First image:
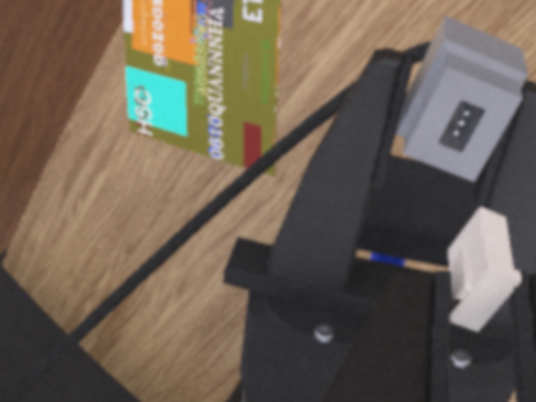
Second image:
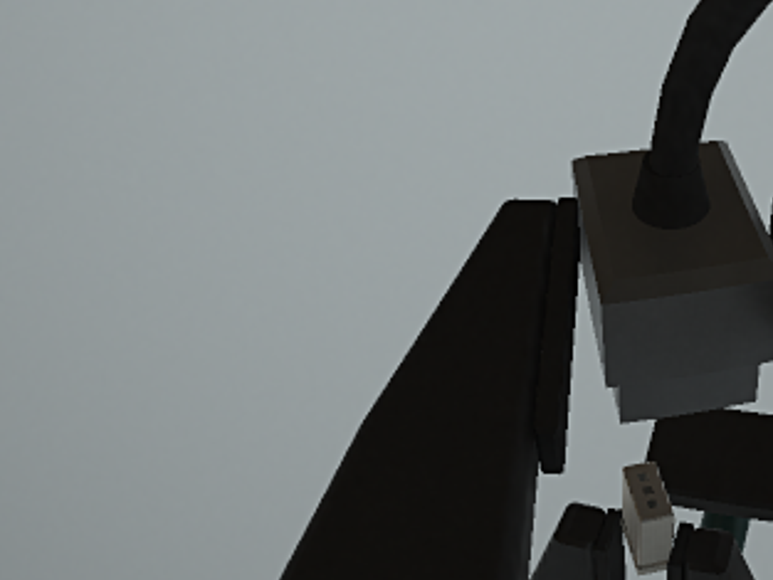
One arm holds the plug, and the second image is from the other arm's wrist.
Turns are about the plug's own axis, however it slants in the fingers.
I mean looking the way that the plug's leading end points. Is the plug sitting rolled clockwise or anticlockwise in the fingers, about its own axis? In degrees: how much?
30 degrees clockwise
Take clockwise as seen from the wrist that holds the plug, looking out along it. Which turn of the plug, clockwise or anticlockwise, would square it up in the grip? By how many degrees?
30 degrees anticlockwise
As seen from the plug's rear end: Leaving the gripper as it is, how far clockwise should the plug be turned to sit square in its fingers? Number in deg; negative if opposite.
-30
